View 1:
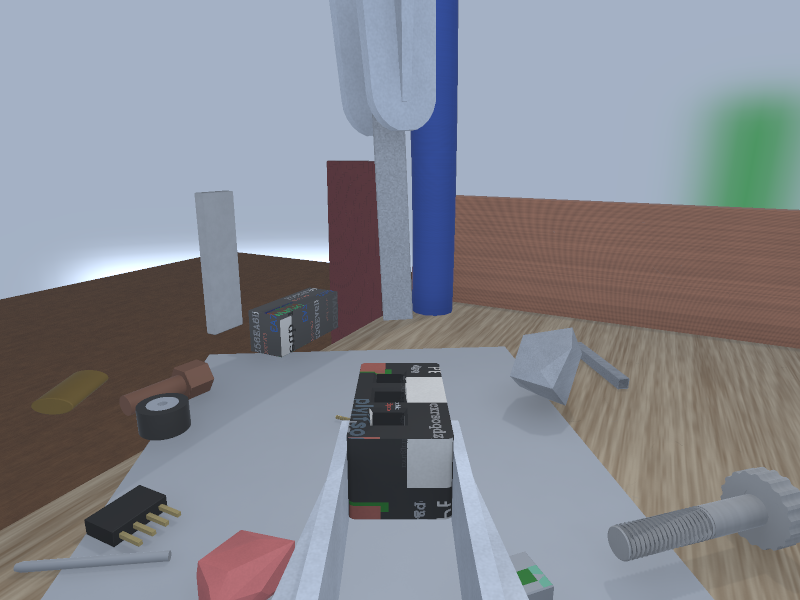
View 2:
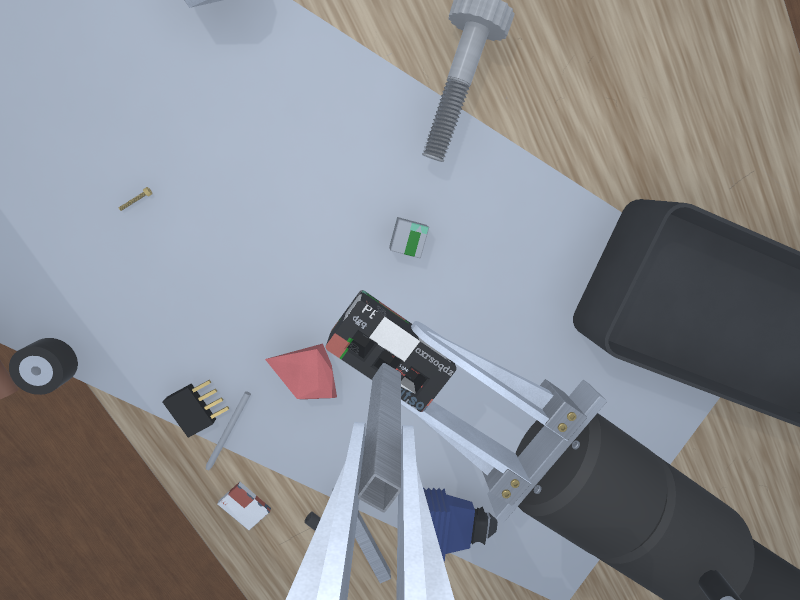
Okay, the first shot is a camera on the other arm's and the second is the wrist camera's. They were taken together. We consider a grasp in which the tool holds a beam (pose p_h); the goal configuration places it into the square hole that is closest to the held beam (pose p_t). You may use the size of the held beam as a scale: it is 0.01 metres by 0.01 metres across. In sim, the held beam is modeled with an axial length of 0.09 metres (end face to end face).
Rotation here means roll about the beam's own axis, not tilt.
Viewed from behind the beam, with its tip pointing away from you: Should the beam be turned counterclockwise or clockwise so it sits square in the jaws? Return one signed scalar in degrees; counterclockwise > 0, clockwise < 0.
+29
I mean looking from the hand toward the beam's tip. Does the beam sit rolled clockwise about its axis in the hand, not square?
Yes
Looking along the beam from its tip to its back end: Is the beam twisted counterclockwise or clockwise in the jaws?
Counterclockwise
